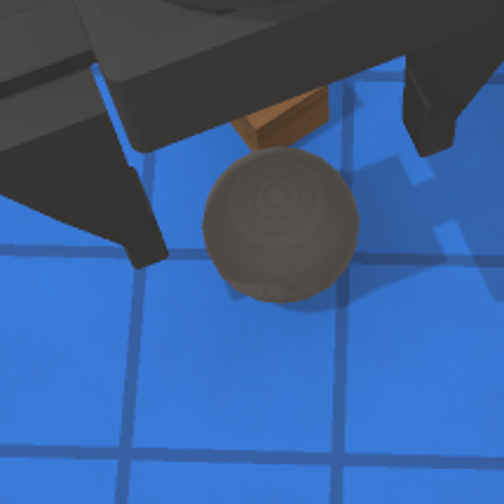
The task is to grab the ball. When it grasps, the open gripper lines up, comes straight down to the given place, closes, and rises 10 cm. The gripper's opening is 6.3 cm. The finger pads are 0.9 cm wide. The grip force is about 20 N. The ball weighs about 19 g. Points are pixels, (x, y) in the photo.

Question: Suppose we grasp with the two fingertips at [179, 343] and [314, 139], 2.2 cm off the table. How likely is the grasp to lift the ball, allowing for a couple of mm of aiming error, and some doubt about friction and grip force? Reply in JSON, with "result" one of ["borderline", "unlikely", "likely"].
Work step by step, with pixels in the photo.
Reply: Way in: clear.
The fingers overlap it by 1.7 cm from their tips.
Width at the pads: 3.8 cm
Once gripped, the pads press on it about 10° from head-on.
Weight: about 19 g
Center of mass: [280, 225], 0.4 cm horizontally from the middle of where it's gripped
The pads can hold that.
Answer: {"result": "likely"}
